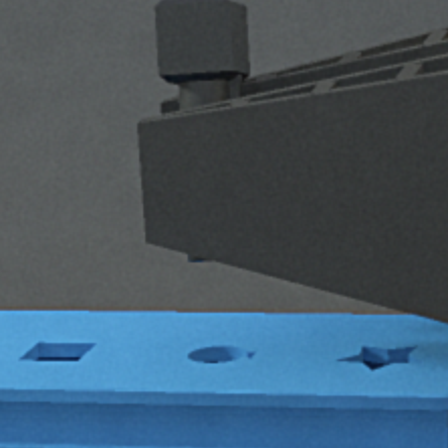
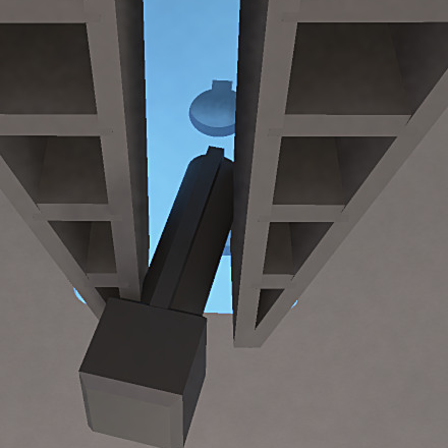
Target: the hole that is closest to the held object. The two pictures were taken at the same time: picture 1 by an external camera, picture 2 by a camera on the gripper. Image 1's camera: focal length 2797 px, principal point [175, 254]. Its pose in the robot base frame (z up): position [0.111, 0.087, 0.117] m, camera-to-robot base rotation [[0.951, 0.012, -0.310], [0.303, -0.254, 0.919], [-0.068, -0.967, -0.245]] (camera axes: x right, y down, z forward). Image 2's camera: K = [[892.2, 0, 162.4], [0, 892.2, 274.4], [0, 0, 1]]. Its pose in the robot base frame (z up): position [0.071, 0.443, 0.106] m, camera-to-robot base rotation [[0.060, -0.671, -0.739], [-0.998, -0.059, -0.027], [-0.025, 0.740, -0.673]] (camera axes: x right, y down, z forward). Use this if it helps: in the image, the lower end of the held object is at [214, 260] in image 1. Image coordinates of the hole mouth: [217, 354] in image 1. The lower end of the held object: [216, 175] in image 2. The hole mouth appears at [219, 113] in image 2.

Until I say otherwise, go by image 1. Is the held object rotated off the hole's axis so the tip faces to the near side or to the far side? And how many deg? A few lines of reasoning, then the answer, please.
If it were straight, the held object would be seen about 76° from end-on
It's seen about 91° from end-on
Its back end leans 91 - 76 = 15° to the far side, so its tip points to the near side
=> 15 deg to the near side

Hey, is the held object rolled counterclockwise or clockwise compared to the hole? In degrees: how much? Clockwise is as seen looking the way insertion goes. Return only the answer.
3 deg counterclockwise

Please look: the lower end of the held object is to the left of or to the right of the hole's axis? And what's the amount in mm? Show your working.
Tip at [214, 260], hole at [217, 354]
Gap along the axis ≈ 13.0 mm
Pushed straight in, it lands at [221, 353]
Its miss has a component of 4.1 px right
Scale that way ≈ 7.36 px/mm
Offset = 4.1 / 7.36 = 0.6 mm
=> 0.6 mm right

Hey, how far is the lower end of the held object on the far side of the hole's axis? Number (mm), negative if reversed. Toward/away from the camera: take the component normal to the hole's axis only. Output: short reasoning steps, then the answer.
Image 1: tip at [214, 260], hole at [217, 354]
Image 2: tip at [216, 175], hole at [219, 113]
Let g be the gap along the axis, d the offset away from image 1's camera, and s the offset to the right in image 1
s ≈ 0.6 mm
In image 1 it looks 12.6 mm out along the axis: 0.96 g + 0.28 d = 12.6
In image 2 it looks -0.6 mm across the axis (right is positive): -0.98 d - 0.18 s = -0.6
Solving: g = 13.0 mm, d = 0.5 mm
=> 0.5

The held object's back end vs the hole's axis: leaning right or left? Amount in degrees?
1 deg right
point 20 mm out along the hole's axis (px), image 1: [207, 211]
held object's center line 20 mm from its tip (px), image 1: [206, 112]
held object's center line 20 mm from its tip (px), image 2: [171, 300]
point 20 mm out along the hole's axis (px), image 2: [222, 218]
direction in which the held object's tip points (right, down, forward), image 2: [0.28, -0.75, 0.61]
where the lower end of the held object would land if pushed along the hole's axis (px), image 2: [214, 110]

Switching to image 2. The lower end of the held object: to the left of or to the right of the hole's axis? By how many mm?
0.6 mm left

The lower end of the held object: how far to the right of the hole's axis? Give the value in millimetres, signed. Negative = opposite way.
-0.6
